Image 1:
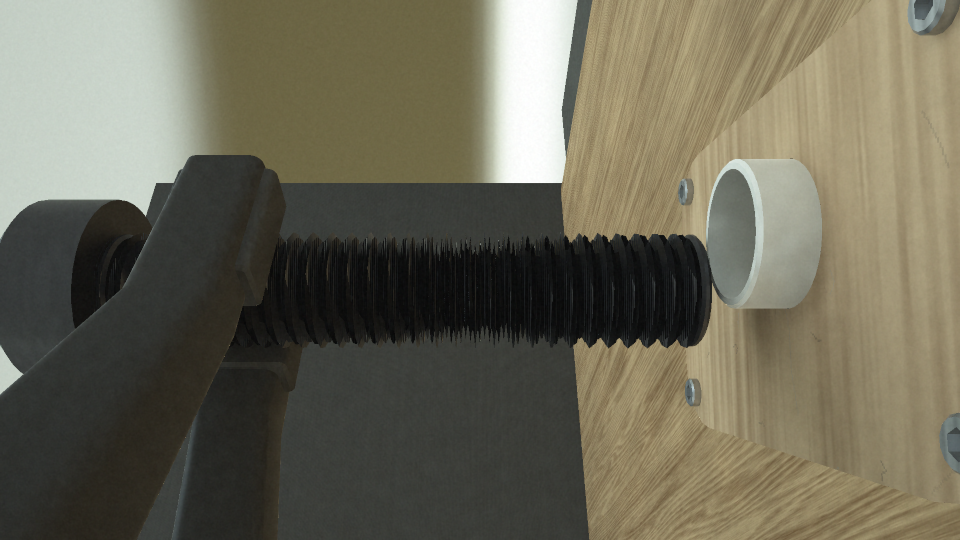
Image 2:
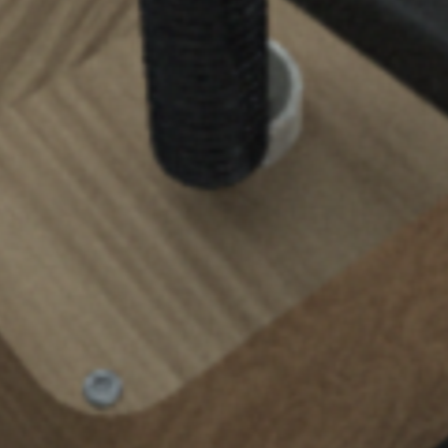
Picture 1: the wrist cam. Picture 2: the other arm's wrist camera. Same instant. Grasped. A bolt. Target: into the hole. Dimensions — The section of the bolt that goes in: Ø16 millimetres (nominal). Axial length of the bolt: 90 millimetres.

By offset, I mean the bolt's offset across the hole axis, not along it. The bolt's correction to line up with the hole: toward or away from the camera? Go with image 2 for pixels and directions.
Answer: Away
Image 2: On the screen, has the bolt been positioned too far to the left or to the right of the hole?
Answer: It has been positioned too far to the left.
